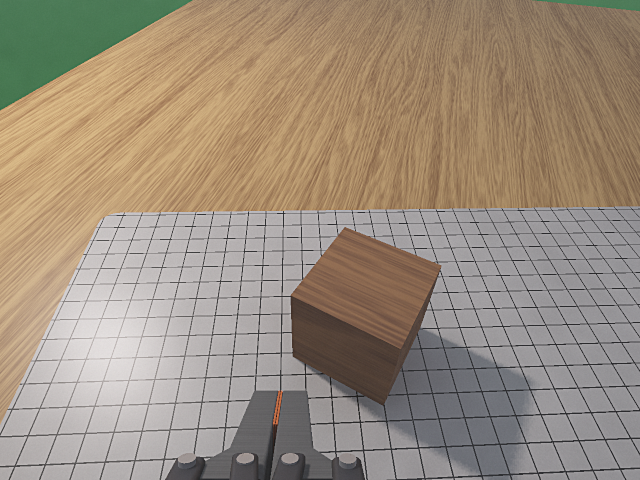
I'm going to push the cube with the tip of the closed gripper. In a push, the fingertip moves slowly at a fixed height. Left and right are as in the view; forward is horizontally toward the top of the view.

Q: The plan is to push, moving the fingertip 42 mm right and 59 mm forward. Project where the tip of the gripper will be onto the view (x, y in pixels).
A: (376, 298)

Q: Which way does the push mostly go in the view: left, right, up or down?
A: up

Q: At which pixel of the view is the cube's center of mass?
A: (363, 313)

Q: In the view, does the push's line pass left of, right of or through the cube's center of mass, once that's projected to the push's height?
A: Right of it

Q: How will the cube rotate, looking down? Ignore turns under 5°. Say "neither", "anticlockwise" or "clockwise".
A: anticlockwise

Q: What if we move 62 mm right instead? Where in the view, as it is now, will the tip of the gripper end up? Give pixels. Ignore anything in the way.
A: (442, 422)

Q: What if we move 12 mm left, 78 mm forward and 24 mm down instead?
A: (269, 296)
